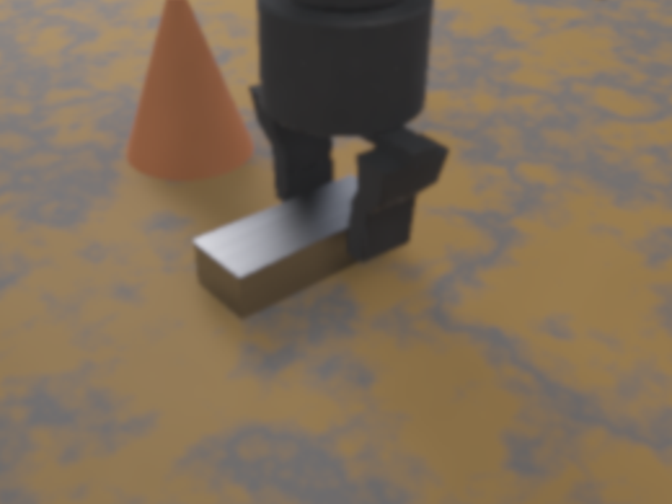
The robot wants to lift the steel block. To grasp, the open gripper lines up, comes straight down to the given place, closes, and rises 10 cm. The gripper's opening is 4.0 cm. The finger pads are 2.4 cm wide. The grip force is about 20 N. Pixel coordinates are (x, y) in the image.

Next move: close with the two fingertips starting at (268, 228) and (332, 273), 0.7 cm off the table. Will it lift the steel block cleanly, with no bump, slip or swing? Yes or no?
Yes
